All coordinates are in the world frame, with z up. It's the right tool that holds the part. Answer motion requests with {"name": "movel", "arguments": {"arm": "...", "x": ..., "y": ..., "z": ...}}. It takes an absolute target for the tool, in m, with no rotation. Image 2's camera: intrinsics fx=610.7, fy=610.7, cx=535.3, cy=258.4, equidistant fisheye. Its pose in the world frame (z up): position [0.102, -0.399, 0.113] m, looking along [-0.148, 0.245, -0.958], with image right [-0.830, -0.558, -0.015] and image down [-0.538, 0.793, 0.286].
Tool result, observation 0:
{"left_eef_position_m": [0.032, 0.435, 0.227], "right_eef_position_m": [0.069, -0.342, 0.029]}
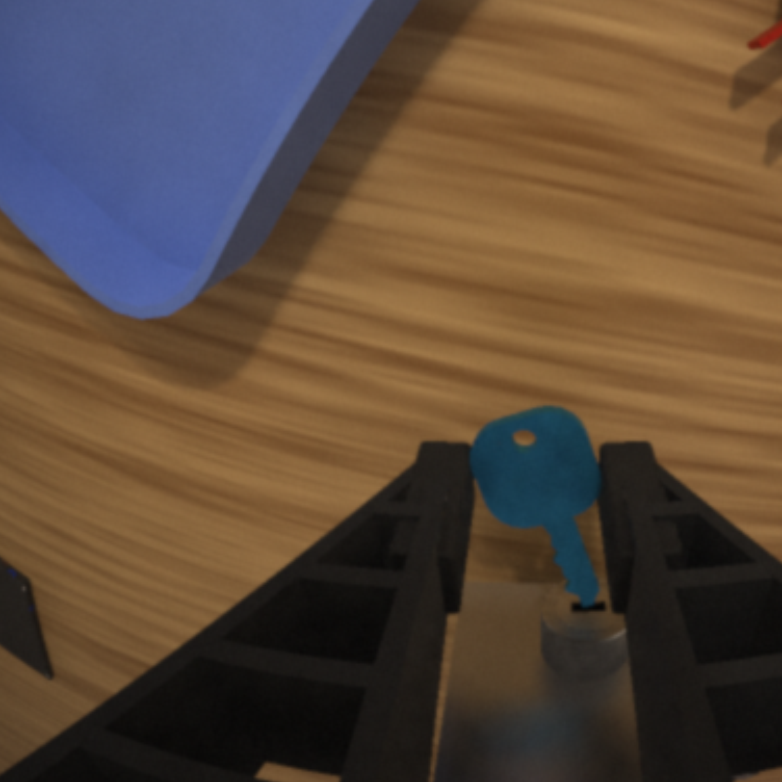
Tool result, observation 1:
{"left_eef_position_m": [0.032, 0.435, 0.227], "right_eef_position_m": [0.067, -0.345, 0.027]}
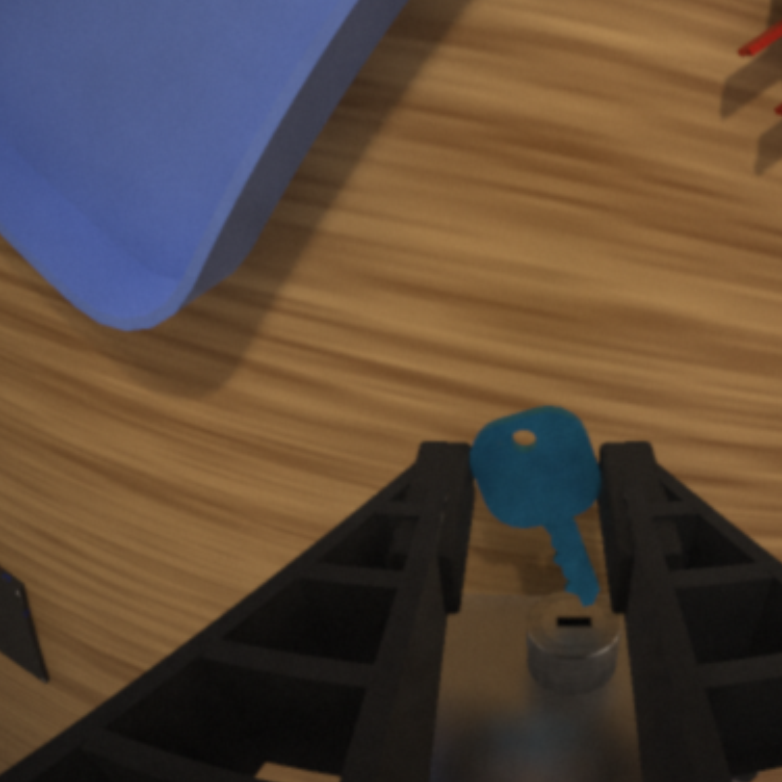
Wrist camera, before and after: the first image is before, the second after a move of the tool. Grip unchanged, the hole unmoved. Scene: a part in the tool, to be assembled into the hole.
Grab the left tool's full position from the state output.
[0.032, 0.435, 0.227]
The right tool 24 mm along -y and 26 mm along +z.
{"name": "movel", "arguments": {"arm": "right", "x": 0.067, "y": -0.369, "z": 0.053}}
